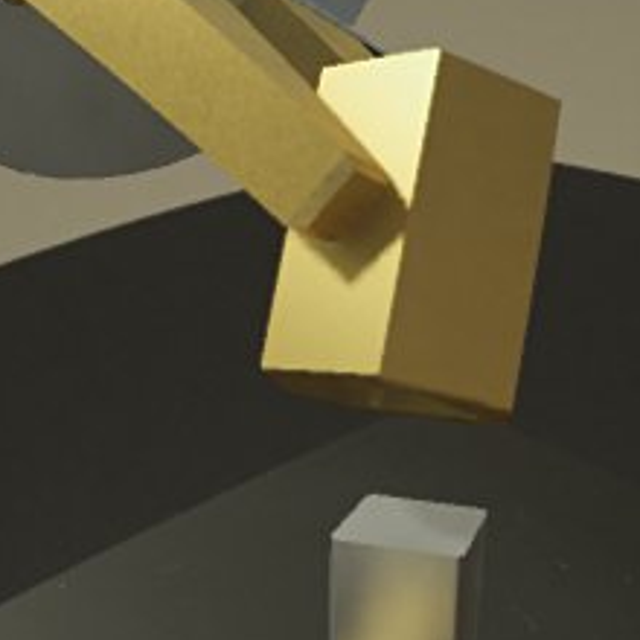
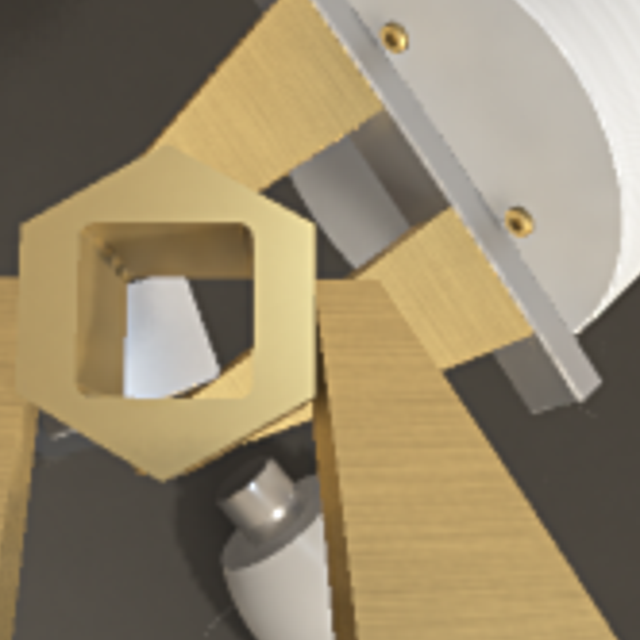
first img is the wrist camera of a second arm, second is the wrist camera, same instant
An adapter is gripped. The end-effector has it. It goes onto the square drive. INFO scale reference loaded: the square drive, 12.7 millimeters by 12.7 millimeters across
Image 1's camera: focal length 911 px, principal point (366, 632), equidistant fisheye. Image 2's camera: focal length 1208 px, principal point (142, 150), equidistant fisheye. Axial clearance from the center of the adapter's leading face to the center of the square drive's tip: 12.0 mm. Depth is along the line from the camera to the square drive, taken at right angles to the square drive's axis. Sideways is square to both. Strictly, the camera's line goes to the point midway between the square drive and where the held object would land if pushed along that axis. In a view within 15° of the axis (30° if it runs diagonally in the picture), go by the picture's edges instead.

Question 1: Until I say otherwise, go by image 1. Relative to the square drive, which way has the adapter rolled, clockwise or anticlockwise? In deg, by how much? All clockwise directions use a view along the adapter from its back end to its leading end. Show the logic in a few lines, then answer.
Across its leading end, its midline runs from (293, 392) to (503, 411)
Matched to the square drive, that would run from (271, 384) to (517, 420)
So it's rolled about 21° clockwise
So: 21° clockwise
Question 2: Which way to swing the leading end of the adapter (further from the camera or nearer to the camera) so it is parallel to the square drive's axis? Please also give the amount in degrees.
21° further
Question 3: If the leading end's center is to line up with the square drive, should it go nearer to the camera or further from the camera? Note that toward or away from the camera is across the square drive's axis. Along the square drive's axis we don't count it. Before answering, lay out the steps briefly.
Image 1: leading end at (390, 400), square drive at (412, 523)
Image 2: leading end at (192, 343), square drive at (149, 339)
Let g be the gap along the axis, d the offset away from image 1's camera, and s the offset to the right in image 1
s ≈ -2.5 mm
In image 1 it looks 11.4 mm out along the axis: 0.93 g + 0.37 d + 0.01 s = 11.4
In image 2 it looks 3.4 mm out along the axis: 0.33 g - 0.94 d - 0.04 s = 3.4
Solving: g = 12.0 mm, d = 0.7 mm
So: Nearer
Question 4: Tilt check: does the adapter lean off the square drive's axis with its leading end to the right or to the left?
Left
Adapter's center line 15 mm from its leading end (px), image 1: (417, 248)
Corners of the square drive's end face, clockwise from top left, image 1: (368, 494), (488, 509), (462, 557), (328, 538)
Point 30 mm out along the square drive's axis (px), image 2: (249, 279)
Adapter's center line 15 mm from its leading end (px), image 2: (180, 328)
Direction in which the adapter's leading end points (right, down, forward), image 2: [0.11, 0.24, 0.96]
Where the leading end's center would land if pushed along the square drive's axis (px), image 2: (157, 361)
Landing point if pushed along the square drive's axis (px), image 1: (386, 519)
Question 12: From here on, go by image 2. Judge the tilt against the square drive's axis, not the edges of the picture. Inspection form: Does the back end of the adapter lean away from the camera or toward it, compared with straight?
The back end leans 22° toward the camera.
